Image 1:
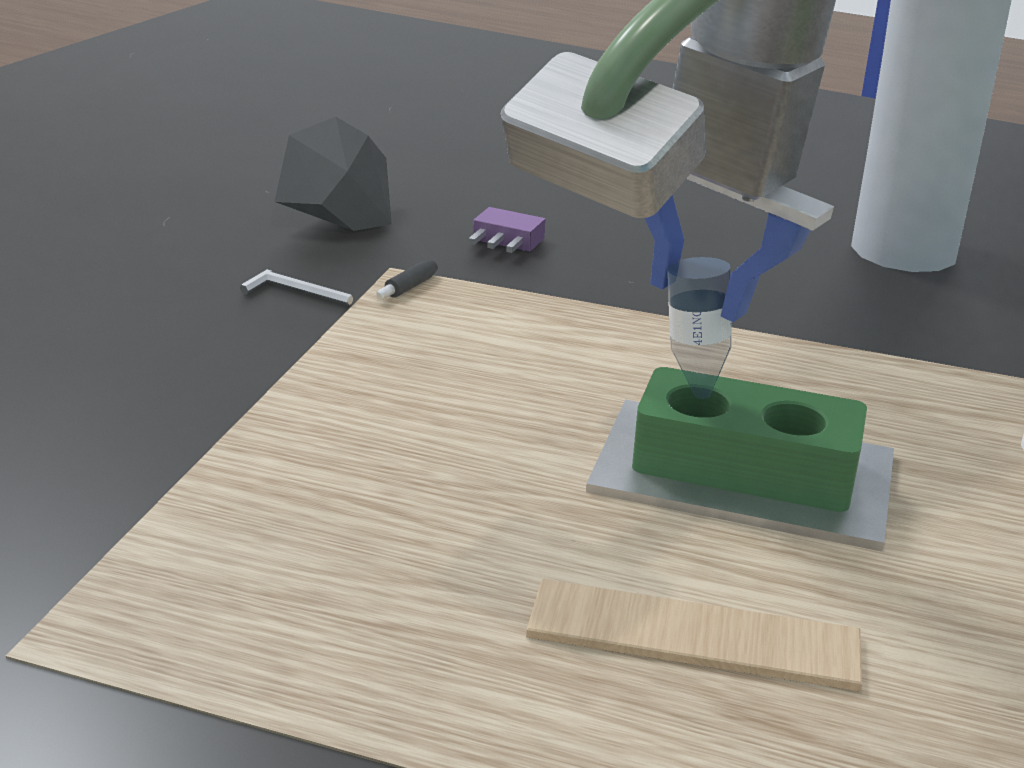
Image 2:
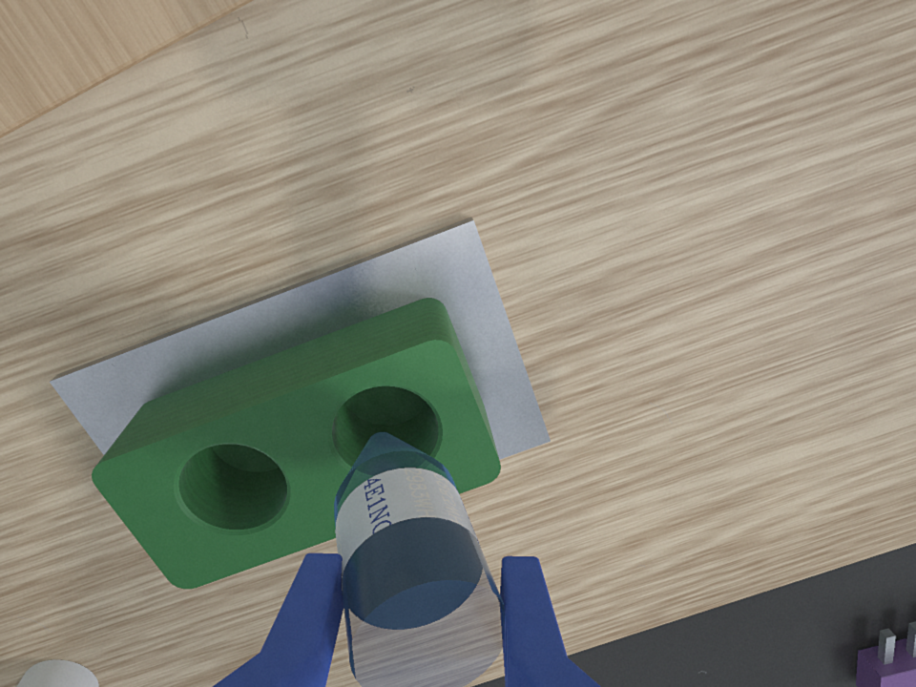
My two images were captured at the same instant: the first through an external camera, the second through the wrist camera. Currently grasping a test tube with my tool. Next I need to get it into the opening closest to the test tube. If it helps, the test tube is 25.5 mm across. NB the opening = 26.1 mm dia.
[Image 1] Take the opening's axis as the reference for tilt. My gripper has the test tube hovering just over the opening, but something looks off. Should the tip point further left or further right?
Further left.
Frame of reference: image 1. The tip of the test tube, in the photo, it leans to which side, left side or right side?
right
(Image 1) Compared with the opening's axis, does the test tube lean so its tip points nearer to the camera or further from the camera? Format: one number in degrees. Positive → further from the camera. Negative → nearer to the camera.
-4
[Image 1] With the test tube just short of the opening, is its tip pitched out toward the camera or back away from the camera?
Out toward the camera
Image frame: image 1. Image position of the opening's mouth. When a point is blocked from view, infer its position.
(698, 400)
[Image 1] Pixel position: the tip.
(702, 395)
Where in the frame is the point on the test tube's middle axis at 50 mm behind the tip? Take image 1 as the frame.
(699, 286)
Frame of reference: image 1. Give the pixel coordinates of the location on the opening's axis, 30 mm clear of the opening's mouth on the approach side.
(706, 338)
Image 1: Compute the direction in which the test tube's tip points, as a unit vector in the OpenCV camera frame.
[0.09, 0.91, 0.42]
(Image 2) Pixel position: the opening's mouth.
(385, 435)
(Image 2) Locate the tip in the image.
(381, 443)
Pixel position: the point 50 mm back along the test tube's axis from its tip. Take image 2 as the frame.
(421, 604)
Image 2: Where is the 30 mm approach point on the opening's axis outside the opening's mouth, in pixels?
(384, 515)
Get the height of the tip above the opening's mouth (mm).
3 mm
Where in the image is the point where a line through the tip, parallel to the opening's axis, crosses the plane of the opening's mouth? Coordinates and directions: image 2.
(381, 437)
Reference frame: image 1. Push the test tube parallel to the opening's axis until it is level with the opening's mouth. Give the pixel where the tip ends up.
(701, 400)
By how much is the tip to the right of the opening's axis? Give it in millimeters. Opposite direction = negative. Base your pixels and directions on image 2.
-1
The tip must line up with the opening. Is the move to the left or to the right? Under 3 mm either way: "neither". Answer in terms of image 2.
neither
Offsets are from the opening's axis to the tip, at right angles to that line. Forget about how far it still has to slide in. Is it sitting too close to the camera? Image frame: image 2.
No
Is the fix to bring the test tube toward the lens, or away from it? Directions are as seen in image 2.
Toward the lens, 1 mm.
